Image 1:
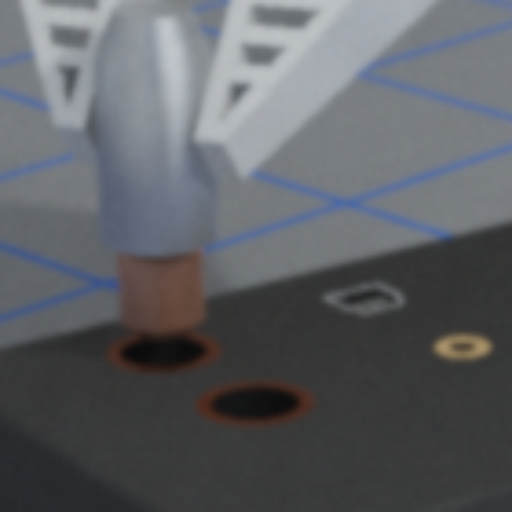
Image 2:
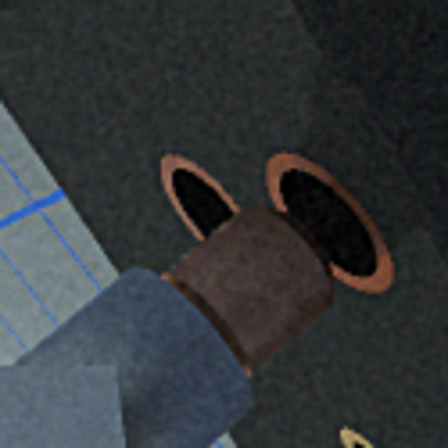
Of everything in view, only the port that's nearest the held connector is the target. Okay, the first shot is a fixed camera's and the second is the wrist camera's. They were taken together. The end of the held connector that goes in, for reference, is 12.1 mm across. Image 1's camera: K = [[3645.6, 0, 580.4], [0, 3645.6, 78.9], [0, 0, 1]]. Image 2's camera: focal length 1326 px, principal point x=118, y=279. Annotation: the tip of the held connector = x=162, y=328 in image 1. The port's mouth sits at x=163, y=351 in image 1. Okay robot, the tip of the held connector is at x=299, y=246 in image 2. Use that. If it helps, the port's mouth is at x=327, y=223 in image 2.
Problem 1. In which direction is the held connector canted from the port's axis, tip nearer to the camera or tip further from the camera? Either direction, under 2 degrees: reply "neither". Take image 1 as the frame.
neither
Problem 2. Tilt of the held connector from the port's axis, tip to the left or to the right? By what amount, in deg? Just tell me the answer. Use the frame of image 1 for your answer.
0 degrees
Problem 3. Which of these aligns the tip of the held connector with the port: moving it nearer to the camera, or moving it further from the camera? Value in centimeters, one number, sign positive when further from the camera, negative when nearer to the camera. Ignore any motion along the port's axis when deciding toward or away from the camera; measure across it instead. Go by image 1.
0.01
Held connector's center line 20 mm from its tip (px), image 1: x=158, y=195
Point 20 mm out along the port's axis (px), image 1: x=159, y=219
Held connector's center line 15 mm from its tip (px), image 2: x=180, y=347
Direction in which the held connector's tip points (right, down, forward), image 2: [0.75, -0.61, 0.27]
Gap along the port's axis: 0.36 cm
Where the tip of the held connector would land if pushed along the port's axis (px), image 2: x=327, y=222
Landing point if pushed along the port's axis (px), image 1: x=163, y=352
